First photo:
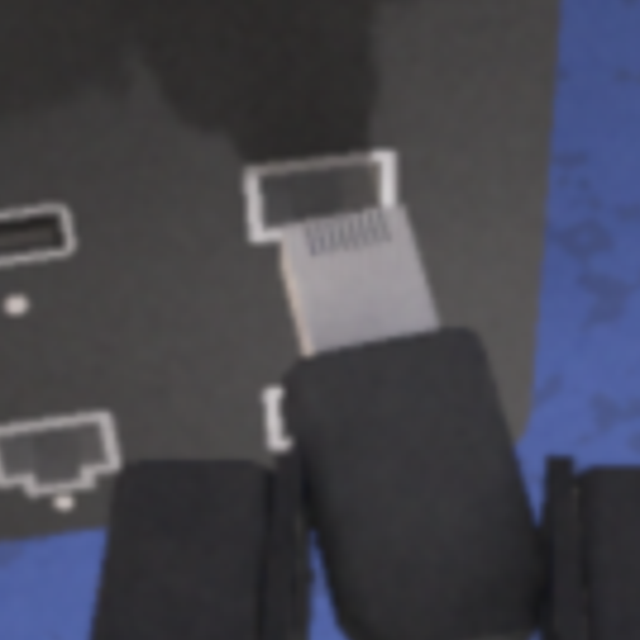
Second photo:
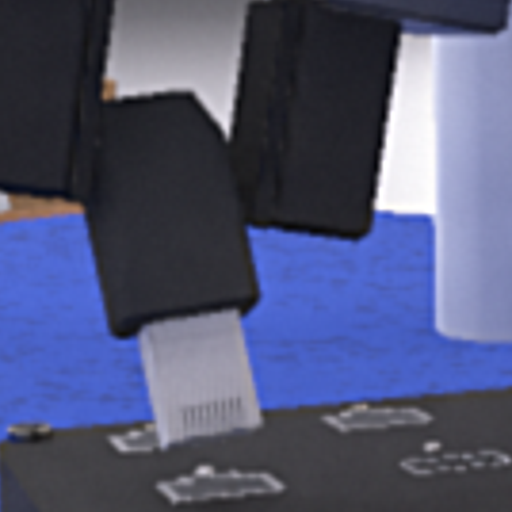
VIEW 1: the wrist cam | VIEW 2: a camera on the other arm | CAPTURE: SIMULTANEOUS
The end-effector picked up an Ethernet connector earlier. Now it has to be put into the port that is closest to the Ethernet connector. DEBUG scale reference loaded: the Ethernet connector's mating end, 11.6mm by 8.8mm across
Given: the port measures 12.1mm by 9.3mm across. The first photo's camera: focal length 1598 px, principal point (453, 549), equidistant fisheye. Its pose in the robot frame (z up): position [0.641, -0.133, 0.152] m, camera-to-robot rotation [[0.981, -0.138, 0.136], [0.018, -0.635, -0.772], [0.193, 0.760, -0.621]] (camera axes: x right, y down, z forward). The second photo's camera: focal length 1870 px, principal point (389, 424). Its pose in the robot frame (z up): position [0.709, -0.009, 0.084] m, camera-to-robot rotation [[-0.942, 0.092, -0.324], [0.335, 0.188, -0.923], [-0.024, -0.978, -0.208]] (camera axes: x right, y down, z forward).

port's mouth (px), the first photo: (321, 196)
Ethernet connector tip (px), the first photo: (340, 231)
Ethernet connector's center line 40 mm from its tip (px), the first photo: (449, 624)
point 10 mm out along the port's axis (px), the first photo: (335, 260)
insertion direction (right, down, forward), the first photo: [-0.19, -0.76, 0.62]
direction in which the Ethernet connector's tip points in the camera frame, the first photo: [-0.26, -0.92, 0.30]
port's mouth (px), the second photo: (220, 487)
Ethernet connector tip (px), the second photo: (212, 438)
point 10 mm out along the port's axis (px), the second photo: (217, 408)
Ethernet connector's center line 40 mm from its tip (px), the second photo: (144, 129)
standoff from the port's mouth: 0.6 cm
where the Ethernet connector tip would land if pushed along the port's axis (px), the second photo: (214, 489)
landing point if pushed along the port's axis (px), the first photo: (330, 191)
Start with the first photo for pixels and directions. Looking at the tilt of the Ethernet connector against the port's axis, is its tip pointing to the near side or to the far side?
near side
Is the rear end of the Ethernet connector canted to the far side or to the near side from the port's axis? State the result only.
far side
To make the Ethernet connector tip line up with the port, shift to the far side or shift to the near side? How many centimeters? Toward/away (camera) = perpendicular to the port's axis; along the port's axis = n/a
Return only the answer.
0.0 cm
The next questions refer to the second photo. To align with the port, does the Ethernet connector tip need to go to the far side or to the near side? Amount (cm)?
far side, 0.1 cm
